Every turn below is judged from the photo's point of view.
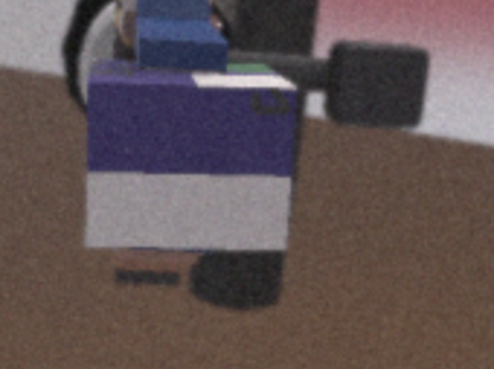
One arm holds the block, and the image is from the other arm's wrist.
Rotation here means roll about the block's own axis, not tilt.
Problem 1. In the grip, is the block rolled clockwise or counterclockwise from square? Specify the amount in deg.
2° counterclockwise
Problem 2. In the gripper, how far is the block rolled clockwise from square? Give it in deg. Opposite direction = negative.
-2
